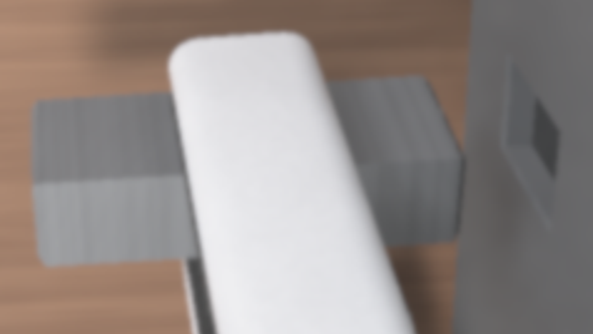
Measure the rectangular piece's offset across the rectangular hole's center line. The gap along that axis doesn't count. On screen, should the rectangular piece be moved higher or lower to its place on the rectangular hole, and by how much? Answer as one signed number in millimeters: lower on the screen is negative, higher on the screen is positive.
+1.1 mm
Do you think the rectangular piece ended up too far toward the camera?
No
